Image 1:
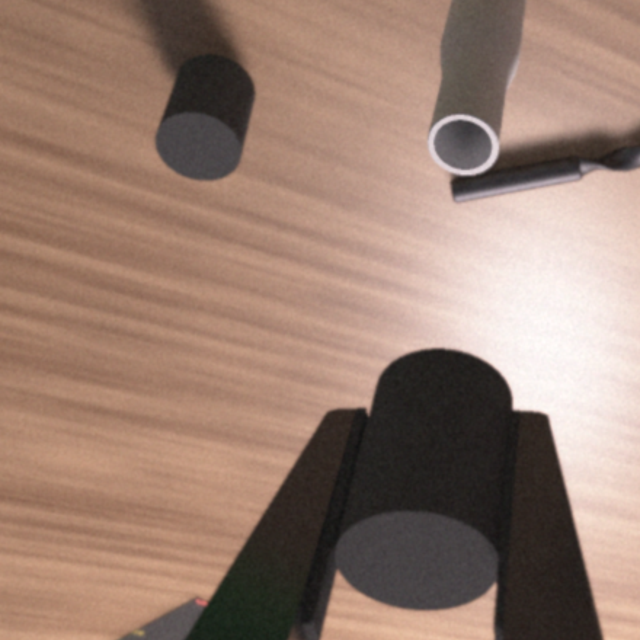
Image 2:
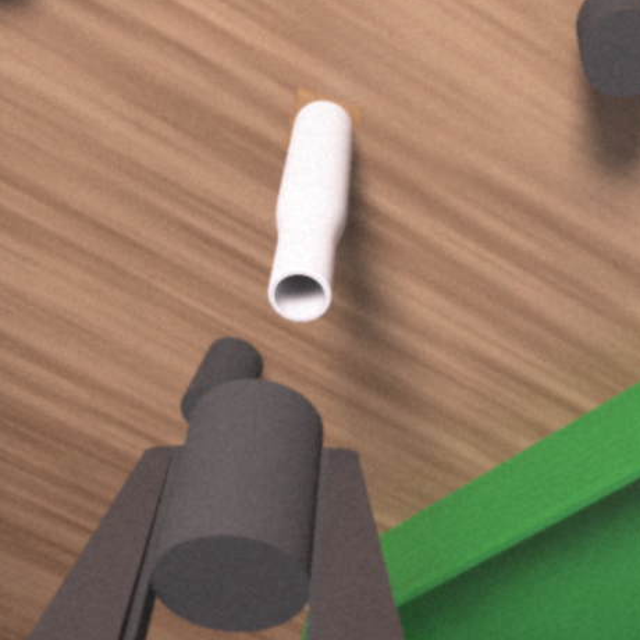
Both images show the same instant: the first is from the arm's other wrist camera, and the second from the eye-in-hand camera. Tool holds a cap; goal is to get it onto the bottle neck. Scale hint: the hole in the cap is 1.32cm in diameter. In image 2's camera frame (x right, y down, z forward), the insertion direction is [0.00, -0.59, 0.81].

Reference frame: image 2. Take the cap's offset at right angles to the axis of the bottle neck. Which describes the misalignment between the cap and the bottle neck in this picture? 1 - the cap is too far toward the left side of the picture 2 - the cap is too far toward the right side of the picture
1

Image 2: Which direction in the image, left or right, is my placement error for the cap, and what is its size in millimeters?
Left, 3.2 mm

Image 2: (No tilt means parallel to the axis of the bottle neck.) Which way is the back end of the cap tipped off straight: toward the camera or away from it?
The back end is tipped away from the camera.

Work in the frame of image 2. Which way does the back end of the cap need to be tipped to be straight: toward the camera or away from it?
The back end needs to be tipped toward the camera.

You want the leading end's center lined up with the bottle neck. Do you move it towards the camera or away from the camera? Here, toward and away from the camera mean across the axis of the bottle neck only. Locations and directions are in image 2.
Away

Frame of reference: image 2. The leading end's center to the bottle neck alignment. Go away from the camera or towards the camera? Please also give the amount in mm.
Away, 8.4 mm
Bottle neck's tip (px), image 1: (463, 145)
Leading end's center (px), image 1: (444, 397)
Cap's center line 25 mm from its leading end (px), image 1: (418, 559)
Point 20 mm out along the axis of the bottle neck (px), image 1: (449, 219)
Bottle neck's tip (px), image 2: (299, 296)
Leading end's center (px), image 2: (257, 427)
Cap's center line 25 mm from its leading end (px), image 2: (232, 582)
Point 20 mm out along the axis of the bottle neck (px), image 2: (290, 361)
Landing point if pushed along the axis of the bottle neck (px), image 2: (288, 253)
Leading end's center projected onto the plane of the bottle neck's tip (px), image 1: (476, 191)

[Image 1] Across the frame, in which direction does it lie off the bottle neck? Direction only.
right
